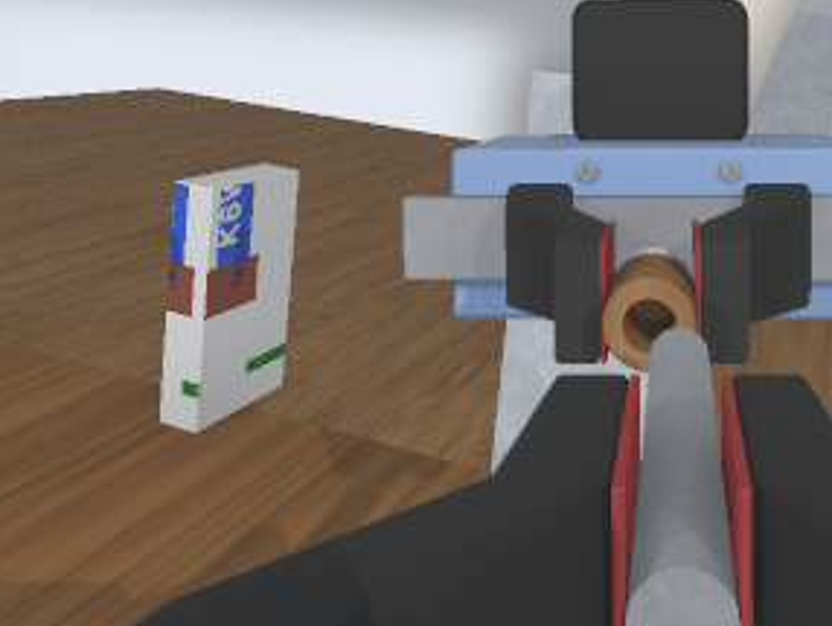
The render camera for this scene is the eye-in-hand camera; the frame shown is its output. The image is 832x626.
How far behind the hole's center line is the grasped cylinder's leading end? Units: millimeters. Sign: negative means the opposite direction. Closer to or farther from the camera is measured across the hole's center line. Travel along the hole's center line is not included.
-0.3

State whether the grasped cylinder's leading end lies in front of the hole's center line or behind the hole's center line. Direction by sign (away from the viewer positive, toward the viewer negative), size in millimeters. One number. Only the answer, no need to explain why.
-0.3
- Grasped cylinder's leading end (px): [679, 356]
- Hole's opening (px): [649, 325]
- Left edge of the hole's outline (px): [622, 324]
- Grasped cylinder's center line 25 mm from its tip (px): [680, 431]
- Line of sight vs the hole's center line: 17°
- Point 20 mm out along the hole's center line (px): [644, 370]
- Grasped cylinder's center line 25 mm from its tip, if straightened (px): [679, 431]
